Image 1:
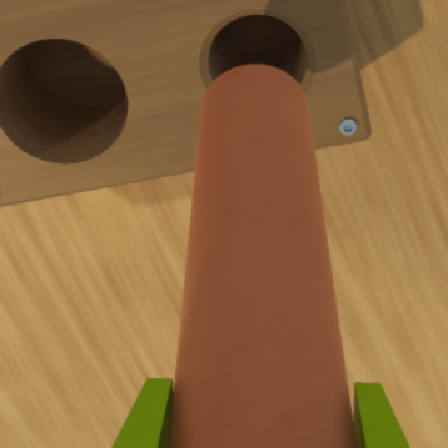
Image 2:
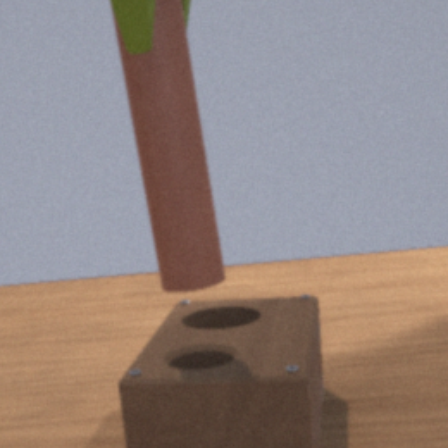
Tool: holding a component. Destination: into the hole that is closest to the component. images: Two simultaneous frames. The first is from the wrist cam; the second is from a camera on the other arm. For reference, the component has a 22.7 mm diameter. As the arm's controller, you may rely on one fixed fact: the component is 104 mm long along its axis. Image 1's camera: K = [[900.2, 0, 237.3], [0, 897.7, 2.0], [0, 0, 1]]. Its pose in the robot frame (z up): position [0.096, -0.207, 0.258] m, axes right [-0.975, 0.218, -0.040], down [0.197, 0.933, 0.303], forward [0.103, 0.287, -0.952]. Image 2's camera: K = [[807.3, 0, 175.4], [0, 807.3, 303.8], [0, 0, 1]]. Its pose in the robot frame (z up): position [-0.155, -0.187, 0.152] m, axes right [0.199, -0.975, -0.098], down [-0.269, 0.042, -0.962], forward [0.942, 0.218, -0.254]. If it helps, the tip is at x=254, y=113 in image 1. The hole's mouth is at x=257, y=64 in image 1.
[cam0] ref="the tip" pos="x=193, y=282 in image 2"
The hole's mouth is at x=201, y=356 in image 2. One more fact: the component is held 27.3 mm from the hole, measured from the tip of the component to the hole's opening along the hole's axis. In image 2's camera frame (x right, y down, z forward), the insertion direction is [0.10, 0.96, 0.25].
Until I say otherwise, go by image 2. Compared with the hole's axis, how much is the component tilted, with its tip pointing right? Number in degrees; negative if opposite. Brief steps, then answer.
Tip at x=193, y=282
50 mm back along its center line: x=169, y=140
If it were straight, that would be at x=180, y=138
The difference has a component of 10.5 px left
At about 2.97 px/mm, that's 10.5 / 2.97 = 3.5 mm
Its tail end leans asin(3.5 / 50) = 4° that way, so its tip points right
So: +4
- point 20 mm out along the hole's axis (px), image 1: x=255, y=98
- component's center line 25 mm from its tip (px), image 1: x=256, y=178
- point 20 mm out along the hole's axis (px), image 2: x=196, y=302
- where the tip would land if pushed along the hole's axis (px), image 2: x=200, y=356
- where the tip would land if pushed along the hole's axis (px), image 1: x=257, y=65
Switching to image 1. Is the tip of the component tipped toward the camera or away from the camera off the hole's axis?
toward
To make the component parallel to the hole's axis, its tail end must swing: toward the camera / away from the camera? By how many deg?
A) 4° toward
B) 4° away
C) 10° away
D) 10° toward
A
